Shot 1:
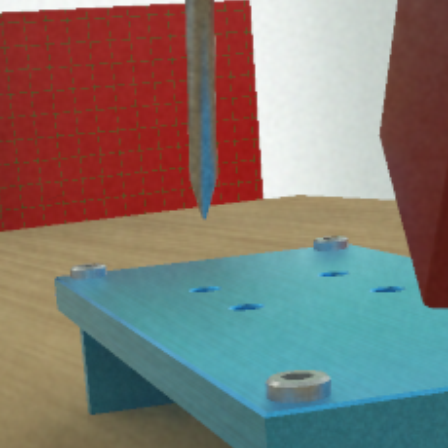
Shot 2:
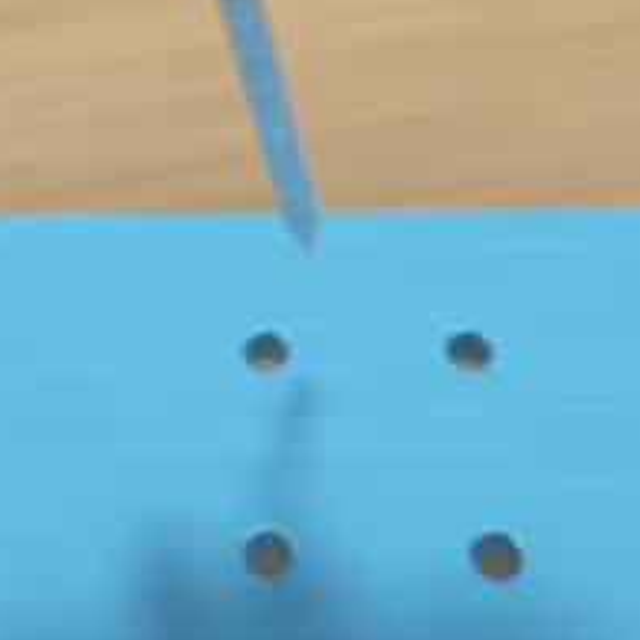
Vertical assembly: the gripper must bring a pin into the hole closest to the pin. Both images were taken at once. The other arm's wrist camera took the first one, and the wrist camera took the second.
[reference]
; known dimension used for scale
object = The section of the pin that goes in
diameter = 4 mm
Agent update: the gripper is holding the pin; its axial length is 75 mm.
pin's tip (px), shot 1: [204, 218]
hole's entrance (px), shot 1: [246, 307]
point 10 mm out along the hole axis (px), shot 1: [241, 238]
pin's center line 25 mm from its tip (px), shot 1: [200, 41]
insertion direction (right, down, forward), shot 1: [0.08, 0.97, 0.21]
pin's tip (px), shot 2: [309, 250]
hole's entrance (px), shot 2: [265, 349]
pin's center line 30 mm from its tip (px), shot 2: [258, 63]
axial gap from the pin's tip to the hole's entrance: 12.9 mm
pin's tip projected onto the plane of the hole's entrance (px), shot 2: [309, 316]
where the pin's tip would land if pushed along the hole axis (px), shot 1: [211, 306]
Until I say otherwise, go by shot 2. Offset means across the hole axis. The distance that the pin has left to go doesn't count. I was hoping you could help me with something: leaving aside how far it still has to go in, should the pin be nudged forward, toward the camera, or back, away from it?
forward
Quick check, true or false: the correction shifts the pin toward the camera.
True
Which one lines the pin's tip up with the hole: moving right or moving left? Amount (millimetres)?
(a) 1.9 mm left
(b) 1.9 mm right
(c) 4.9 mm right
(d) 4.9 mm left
d
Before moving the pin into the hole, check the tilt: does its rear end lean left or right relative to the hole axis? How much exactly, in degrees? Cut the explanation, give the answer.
left, 9°
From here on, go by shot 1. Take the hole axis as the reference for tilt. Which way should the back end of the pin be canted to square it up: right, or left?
It should be canted left.
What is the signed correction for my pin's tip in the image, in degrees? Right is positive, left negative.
3°
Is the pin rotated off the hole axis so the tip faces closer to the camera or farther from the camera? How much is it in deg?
farther, 8°
